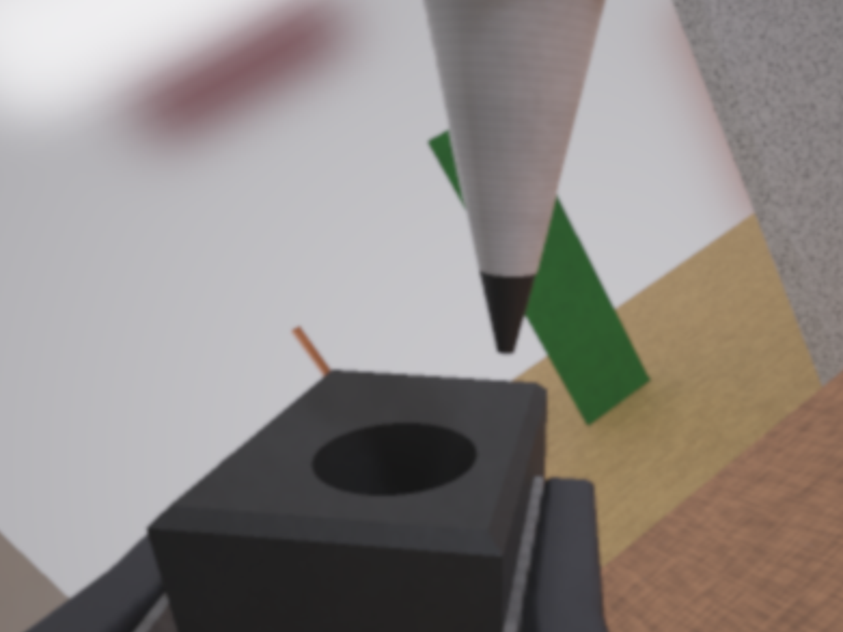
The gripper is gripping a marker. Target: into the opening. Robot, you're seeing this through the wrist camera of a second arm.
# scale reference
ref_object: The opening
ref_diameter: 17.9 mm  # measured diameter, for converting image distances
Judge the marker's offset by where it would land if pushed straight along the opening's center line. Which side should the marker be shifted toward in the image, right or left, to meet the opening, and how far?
Left, 11 mm
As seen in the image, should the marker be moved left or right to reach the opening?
Left
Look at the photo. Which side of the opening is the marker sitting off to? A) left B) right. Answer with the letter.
B
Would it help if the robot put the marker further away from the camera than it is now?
Yes
